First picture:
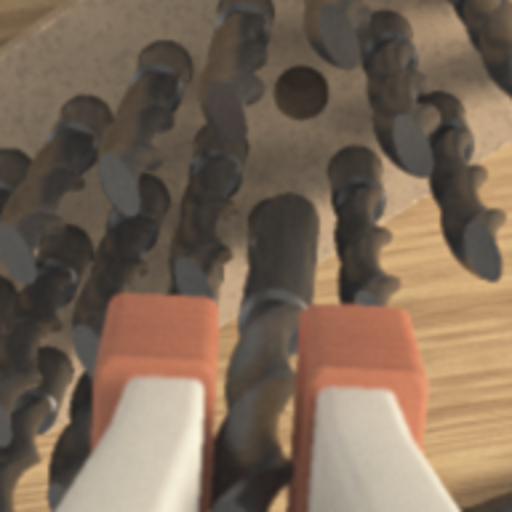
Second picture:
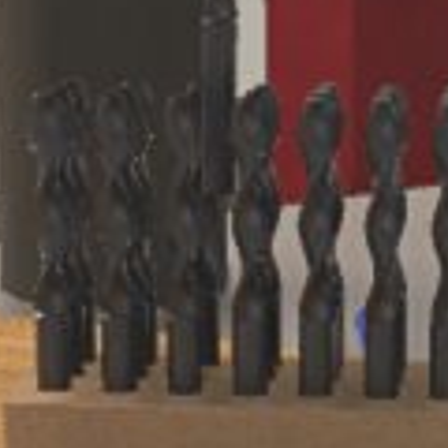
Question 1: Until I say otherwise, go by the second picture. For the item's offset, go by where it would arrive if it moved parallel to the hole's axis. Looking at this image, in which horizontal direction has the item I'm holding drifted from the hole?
To the right.
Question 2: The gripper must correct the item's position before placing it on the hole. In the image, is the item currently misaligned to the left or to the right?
To the right
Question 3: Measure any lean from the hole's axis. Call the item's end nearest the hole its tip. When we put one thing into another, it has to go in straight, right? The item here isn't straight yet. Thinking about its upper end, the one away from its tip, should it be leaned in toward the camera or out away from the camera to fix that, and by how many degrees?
Out away from the camera, 1.6 degrees.
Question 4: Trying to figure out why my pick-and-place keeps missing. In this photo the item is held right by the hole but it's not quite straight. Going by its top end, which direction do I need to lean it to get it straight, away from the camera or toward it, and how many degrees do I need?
Away from the camera, 1.6°
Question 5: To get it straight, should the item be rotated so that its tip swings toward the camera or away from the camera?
Toward the camera
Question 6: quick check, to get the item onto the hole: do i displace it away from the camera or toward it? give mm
toward the camera, 4.6 mm
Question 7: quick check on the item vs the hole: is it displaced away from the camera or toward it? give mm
away from the camera, 4.6 mm
